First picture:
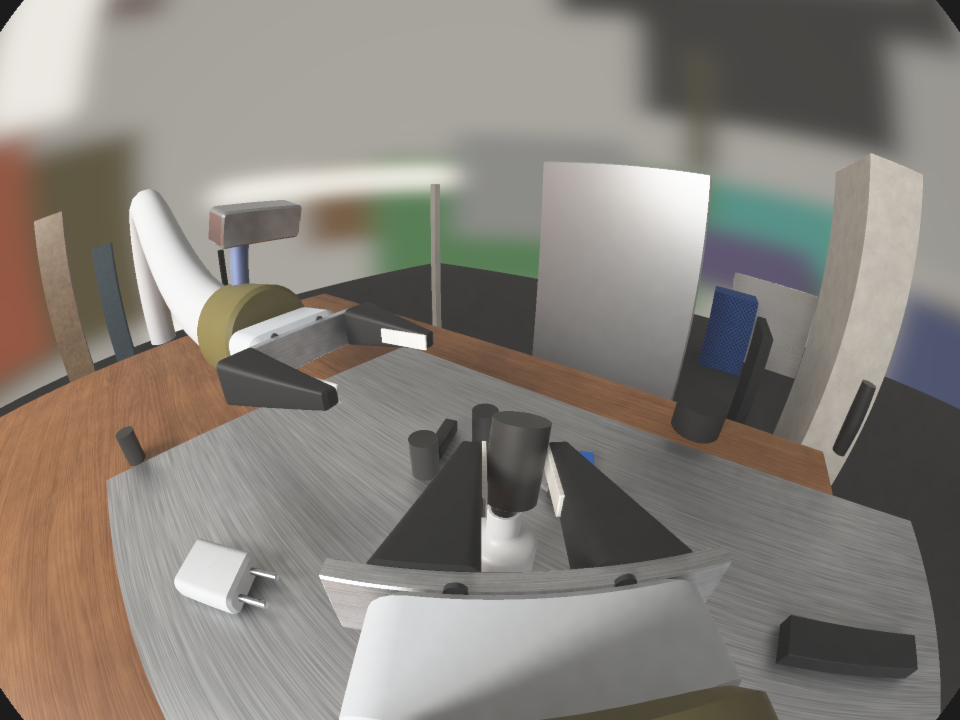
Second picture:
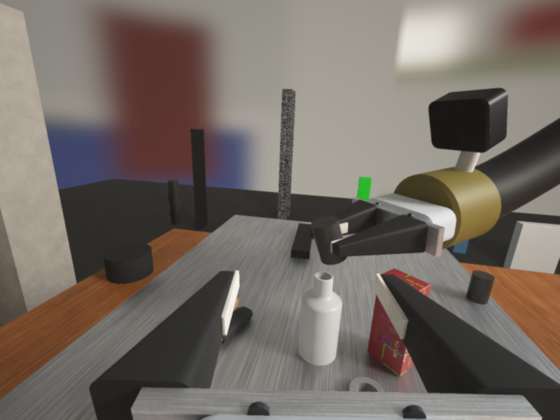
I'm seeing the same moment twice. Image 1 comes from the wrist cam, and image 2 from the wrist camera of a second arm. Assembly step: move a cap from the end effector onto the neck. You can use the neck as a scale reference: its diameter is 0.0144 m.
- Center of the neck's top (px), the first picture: (505, 507)
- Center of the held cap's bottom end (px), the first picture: (509, 498)
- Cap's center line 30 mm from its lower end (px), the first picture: (522, 420)
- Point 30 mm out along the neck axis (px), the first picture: (510, 450)
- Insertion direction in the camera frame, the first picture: [-0.02, 0.91, 0.42]
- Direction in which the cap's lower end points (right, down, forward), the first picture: [-0.12, 0.99, 0.11]
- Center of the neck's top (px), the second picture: (323, 275)
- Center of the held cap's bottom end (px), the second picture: (334, 257)
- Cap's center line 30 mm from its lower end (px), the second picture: (324, 222)
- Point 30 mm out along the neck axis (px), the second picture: (327, 239)
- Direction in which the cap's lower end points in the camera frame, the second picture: [0.30, 0.90, 0.31]
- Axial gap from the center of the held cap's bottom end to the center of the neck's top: 13.7 mm
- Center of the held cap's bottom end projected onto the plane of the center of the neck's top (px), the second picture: (332, 273)
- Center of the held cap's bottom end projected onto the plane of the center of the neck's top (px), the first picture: (506, 522)

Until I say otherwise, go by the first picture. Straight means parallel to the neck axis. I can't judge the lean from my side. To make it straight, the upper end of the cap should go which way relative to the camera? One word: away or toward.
toward

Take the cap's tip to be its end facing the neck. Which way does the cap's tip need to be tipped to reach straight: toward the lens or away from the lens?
Away from the lens, by 19°.

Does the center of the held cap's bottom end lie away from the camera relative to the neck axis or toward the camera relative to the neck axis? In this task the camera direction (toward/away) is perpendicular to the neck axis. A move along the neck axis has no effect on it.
Toward

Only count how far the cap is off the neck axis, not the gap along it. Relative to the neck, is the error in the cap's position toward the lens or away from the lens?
Toward the lens

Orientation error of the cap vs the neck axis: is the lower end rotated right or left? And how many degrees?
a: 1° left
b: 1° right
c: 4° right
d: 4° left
d

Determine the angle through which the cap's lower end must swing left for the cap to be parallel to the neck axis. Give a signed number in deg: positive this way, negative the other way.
-4
